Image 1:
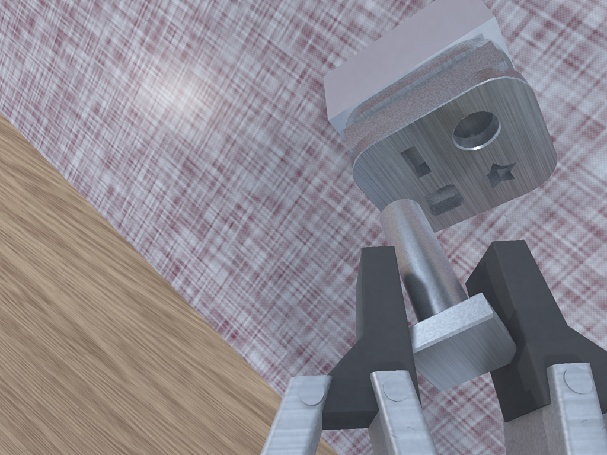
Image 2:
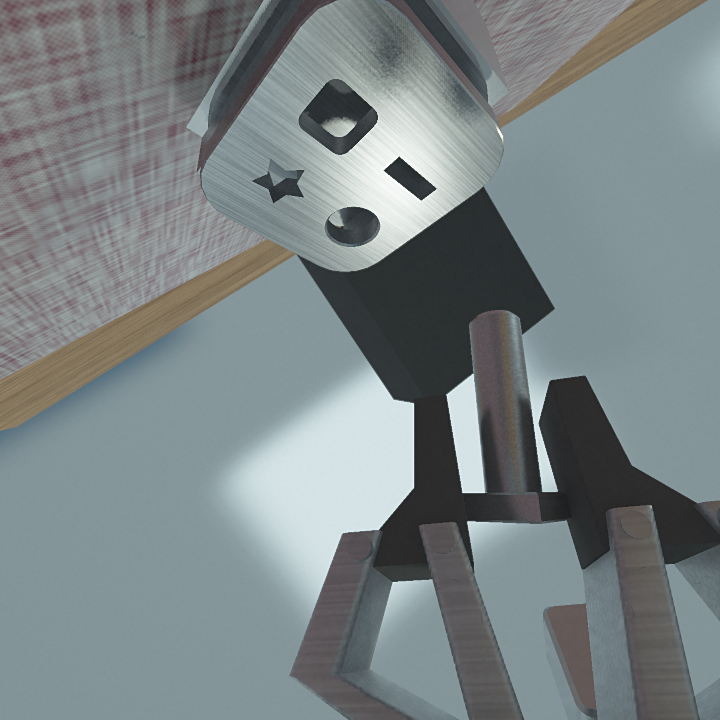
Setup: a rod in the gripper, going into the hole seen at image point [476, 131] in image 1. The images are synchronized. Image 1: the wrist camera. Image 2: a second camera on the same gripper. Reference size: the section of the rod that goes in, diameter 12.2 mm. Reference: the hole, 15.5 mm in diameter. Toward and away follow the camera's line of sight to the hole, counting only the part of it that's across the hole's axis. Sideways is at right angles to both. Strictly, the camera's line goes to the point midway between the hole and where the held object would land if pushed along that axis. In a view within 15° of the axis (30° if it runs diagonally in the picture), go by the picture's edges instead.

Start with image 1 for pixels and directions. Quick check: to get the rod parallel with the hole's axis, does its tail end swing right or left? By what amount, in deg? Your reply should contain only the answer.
Left, 8 deg
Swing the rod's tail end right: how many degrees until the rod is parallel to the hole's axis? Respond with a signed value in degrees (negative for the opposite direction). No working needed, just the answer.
-8
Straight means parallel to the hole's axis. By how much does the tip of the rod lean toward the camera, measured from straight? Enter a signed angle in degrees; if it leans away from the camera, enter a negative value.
-5°
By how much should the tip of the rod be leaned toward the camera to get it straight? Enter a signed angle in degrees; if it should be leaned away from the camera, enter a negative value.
5°
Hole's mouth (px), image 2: (352, 227)
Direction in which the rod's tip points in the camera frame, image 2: [-0.01, -0.96, 0.29]
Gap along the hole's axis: 38 mm
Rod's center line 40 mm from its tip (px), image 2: (512, 482)
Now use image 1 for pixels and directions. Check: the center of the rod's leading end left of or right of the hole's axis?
Left
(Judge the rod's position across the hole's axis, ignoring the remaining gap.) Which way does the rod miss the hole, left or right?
left
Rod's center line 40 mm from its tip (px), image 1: (450, 326)
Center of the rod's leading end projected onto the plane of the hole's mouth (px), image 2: (467, 206)
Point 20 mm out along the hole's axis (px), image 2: (356, 281)
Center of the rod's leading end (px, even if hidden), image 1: (399, 212)
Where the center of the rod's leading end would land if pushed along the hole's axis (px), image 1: (379, 134)
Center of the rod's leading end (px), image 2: (493, 317)
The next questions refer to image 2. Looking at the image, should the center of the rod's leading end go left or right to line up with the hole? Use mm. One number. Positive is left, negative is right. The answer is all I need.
34
